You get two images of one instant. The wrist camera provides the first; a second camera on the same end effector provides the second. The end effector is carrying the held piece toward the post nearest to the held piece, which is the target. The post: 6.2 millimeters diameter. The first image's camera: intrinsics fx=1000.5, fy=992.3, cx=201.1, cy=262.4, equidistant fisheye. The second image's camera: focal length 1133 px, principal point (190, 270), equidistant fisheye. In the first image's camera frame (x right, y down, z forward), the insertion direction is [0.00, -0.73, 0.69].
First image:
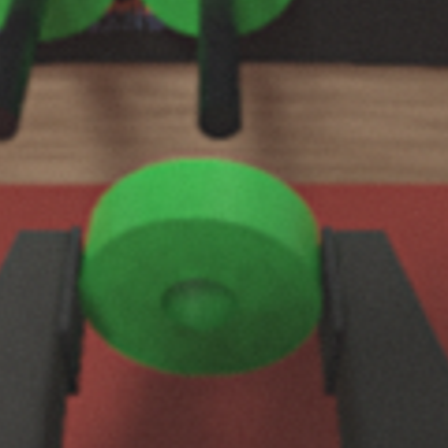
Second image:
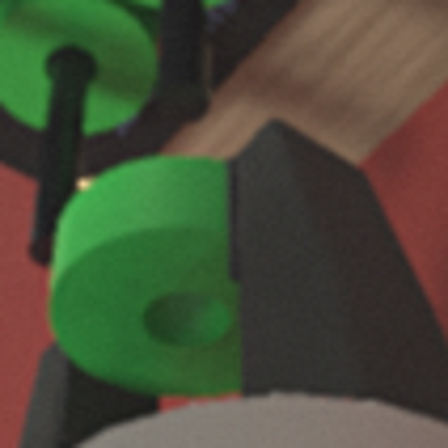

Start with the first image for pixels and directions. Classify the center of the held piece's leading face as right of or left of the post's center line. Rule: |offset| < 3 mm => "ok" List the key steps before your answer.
Leading end at (204, 243), post at (220, 123)
Gap along the axis ≈ 20.8 mm
Pushed straight on, it lands at (203, 132)
Its miss has a component of 16.4 px left
Scale that way ≈ 7.57 px/mm
Offset = 16.4 / 7.57 = 2.2 mm
Answer: ok
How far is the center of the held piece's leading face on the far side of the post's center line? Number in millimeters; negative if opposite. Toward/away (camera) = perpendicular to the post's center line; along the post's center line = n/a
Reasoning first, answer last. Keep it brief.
The first image: leading end at (204, 243), post at (220, 123)
The second image: leading end at (187, 248), post at (184, 104)
Let g be the gap along the axis, d the offset away from the first image's camera, and s the offset to the right in the first image
s ≈ -2.2 mm
In the first image it looks 14.2 mm out along the axis: 0.62 g + 0.78 d + 0.01 s = 14.2
In the second image it looks 0.0 mm across the axis (right is positive): 0.81 d + 0.58 s = 0.0
Solving: g = 21.0 mm, d = 1.6 mm
Answer: 1.6
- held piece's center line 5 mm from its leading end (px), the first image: (201, 274)
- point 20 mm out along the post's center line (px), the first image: (222, 228)
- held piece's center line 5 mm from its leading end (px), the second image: (186, 285)
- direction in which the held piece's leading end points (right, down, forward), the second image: [0.02, -0.75, 0.66]
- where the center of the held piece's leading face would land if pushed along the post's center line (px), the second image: (184, 122)
